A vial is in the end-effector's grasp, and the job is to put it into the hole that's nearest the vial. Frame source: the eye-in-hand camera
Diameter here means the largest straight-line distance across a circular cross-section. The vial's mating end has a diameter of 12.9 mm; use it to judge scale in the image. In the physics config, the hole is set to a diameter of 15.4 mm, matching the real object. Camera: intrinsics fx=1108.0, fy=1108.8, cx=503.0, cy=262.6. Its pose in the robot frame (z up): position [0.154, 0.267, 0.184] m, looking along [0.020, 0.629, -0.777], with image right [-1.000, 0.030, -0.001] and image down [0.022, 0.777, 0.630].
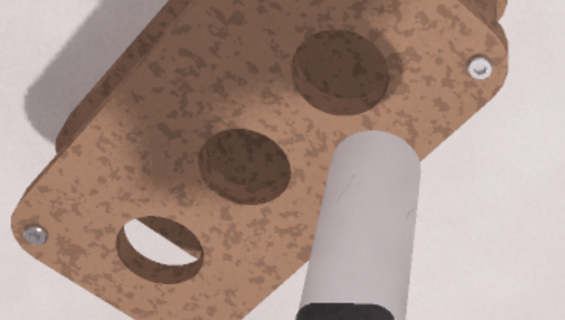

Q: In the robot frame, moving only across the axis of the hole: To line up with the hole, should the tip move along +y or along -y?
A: -y
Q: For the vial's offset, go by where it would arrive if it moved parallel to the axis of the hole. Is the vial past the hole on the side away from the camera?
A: Yes
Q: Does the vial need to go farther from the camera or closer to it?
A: Closer to the camera, by 1.5 mm.
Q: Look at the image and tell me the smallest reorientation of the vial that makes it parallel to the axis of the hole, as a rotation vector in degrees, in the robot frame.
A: [0, 0, 0]
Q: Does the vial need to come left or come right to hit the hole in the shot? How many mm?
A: Left, 7.9 mm
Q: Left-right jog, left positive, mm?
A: 7.9 mm
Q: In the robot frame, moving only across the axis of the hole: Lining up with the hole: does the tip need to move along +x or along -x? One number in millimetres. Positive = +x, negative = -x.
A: 7.2
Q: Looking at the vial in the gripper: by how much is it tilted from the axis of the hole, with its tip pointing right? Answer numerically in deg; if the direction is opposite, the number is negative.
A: 0
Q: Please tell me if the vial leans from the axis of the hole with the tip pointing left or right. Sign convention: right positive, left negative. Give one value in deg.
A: 0
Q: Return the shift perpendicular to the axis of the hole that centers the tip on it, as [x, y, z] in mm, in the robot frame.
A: [7.2, -3.6, 0.0]
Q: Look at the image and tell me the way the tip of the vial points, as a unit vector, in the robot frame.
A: [0.00, 0.00, -1.00]
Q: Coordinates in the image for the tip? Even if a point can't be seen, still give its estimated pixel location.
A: (376, 164)
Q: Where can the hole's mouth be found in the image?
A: (340, 74)
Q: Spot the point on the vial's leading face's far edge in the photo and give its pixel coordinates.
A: (369, 196)
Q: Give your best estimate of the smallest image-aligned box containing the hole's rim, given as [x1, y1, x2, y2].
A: [291, 29, 389, 115]
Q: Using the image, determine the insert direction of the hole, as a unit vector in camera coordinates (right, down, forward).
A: [0.00, -0.63, 0.78]
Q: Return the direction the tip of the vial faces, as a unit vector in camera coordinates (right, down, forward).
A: [0.00, -0.63, 0.78]
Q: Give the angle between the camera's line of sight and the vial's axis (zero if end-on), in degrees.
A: 35 degrees
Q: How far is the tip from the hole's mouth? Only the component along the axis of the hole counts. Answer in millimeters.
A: 20.3 mm
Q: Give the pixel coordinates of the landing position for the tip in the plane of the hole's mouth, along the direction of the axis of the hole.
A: (388, 93)
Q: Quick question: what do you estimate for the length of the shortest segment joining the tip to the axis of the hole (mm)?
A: 8.1 mm
